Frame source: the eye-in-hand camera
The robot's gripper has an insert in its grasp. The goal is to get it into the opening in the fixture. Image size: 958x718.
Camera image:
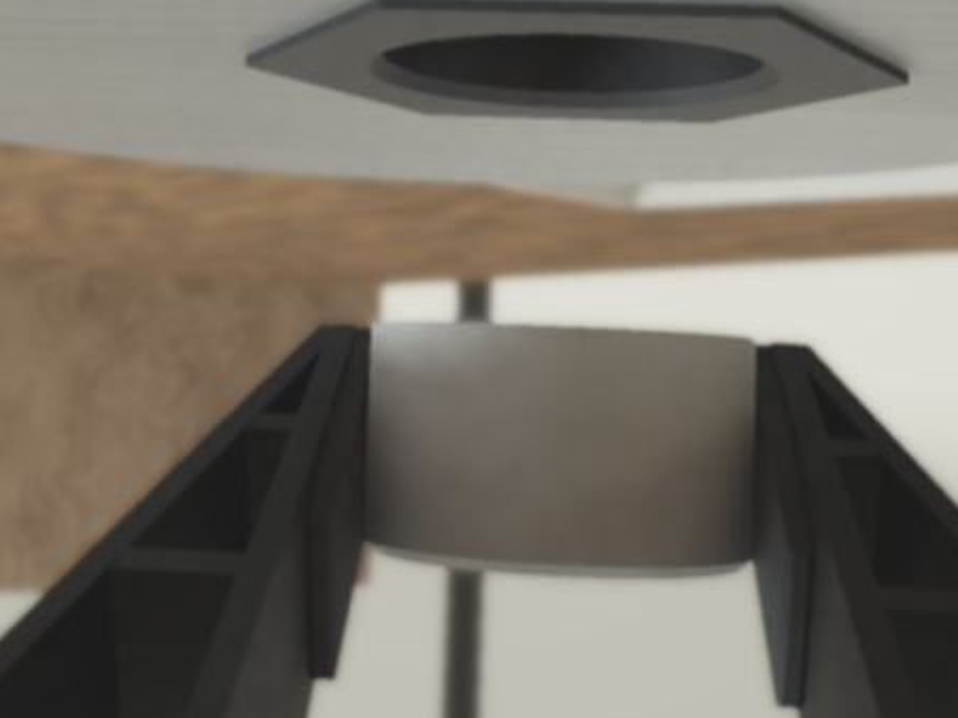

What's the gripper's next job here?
It's lined up and straight, so push it straight in.
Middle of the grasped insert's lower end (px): [561, 331]
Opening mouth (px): [571, 75]
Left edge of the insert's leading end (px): [373, 323]
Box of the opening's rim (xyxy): [381, 36, 765, 106]
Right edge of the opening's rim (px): [764, 80]
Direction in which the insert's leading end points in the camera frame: [0.04, -0.98, 0.20]
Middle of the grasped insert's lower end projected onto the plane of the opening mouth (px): [567, 75]
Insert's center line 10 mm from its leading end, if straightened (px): [558, 445]
